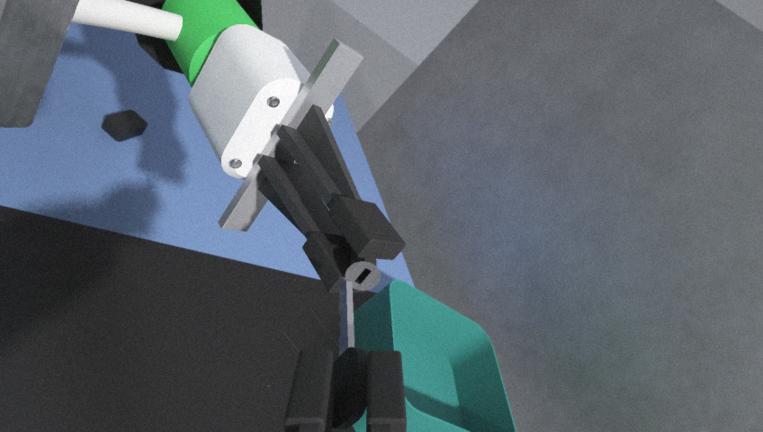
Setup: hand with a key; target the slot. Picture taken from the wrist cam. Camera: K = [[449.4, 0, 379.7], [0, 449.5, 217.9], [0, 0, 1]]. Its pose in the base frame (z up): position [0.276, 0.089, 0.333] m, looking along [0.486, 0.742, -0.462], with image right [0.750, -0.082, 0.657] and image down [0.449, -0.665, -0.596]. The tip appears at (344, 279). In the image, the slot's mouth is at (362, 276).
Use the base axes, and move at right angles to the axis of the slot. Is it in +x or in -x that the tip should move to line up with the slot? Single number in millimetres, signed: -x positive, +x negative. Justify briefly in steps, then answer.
Move right ≈ 6.3 mm, along [0.79, -0.07, 0.60]
Move away from the camera ≈ 3.5 mm, along [0.58, -0.23, -0.78]
x: 6.3 × 0.79 + 3.5 × 0.58 = 7.0 mm
Answer: -7.0

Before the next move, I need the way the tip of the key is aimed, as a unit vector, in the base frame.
[-0.04, 1.00, 0.06]

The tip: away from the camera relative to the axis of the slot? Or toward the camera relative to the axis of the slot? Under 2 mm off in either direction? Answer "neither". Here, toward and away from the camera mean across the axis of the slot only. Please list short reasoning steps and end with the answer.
Tip at (344, 279), slot at (362, 276)
Gap along the axis ≈ 7.4 mm
Pushed straight in, it lands at (345, 267)
Its miss has a component of 8.0 px toward the camera
Scale that way ≈ 2.32 px/mm
Offset = 8.0 / 2.32 = 3.4 mm
Answer: toward

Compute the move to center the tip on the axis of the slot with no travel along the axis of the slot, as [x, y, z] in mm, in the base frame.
[7.0, -1.3, 1.1]

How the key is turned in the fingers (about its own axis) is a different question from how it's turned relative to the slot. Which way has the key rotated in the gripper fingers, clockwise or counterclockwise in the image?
Clockwise

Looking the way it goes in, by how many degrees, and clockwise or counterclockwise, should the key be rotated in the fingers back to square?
It should be rotated 28° counterclockwise back to square.

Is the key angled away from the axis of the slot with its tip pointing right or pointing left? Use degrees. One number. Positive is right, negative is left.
-4

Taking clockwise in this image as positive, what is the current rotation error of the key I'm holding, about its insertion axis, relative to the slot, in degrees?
-7°

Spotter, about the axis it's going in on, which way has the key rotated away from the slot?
Counterclockwise

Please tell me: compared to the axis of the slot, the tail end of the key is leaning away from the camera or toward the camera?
away

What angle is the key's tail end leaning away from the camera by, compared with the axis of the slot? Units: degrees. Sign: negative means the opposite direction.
17

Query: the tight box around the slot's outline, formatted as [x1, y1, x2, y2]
[354, 267, 371, 284]

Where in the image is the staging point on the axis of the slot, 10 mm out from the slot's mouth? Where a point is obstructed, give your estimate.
(362, 293)

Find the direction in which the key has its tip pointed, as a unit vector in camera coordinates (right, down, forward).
[-0.08, -0.71, 0.70]

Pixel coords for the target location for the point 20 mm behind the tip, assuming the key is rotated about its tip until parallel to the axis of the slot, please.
(341, 319)
